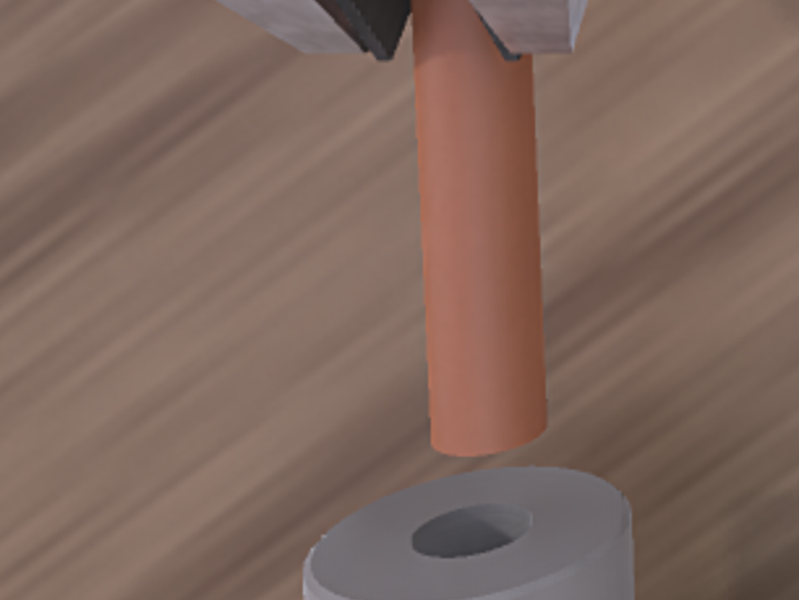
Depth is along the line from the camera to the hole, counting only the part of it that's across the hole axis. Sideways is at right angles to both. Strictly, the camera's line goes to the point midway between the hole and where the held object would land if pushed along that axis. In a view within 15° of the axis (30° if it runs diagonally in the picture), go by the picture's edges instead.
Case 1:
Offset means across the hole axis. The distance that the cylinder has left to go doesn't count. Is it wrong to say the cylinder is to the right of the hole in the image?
No
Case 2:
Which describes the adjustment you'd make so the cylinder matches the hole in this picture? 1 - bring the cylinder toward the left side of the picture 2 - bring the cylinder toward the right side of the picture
1
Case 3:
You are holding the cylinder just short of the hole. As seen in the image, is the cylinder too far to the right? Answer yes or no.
Yes
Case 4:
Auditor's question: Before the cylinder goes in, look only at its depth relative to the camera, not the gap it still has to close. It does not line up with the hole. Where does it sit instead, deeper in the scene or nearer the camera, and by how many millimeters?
Nearer the camera, 1 mm
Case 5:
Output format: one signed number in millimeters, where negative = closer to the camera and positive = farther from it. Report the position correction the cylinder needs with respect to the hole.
1
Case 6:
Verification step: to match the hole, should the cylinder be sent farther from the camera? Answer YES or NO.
YES
